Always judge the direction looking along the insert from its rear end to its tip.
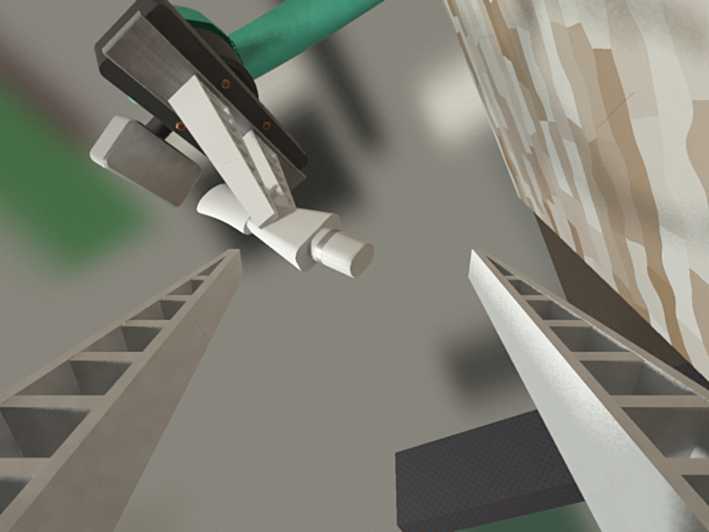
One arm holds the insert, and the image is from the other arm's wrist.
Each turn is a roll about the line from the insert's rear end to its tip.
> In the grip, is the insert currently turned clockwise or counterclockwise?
Counterclockwise
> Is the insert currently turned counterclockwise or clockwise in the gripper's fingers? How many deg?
Counterclockwise, 20.6 degrees
